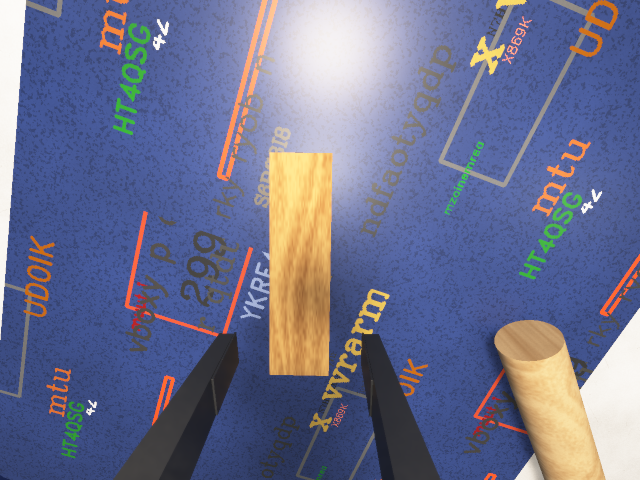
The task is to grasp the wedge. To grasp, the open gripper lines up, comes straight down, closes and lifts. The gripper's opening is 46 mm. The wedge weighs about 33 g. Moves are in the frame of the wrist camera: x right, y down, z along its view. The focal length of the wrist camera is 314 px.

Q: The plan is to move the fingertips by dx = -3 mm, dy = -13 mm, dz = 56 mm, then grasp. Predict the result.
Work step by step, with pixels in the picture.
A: Open fingertips: [259, 288] and [342, 288]
Their height above the table: 10 mm
Way in: clear.
The fingers overlap it by 9 mm from their tips.
Width at the pads: 31 mm
Once gripped, the pads press on it head-on.
Weight: about 33 g
Center of mass: [300, 289], 1 mm horizontally from the middle of where it's gripped
The pads can hold that.
Answer: It's held firmly, and lifts cleanly.
